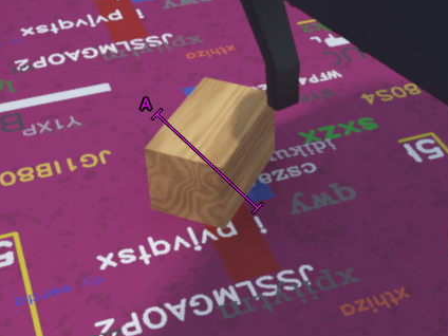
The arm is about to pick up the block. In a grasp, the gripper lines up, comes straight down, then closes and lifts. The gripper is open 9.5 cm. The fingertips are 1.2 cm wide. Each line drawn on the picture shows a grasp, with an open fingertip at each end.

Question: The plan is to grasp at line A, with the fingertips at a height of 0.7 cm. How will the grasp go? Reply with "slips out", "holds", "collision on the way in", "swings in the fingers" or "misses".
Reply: holds
